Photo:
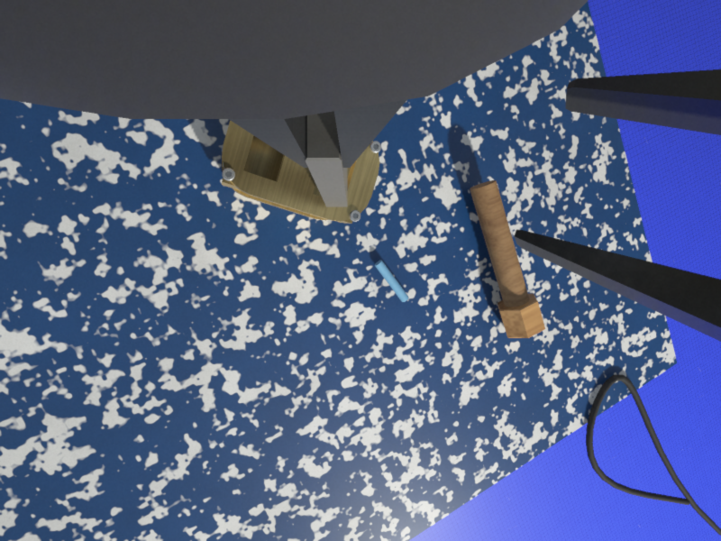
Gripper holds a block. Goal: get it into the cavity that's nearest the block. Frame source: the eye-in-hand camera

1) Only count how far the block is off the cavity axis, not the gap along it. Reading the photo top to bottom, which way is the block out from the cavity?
Toward the bottom
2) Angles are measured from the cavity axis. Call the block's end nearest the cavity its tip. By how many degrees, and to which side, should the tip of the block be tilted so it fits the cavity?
17° to the left
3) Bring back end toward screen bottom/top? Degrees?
Toward screen bottom, 7°
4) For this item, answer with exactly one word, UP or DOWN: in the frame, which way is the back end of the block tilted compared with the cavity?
UP
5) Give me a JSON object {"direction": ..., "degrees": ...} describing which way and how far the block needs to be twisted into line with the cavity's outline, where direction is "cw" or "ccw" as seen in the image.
{"direction": "cw", "degrees": 16}
